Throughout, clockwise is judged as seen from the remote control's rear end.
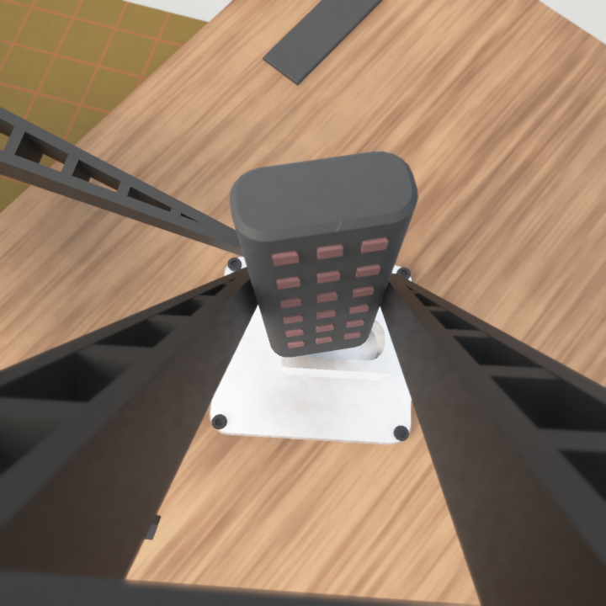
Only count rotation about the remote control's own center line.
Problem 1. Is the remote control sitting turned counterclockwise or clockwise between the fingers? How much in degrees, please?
12° counterclockwise
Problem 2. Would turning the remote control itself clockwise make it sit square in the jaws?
yes
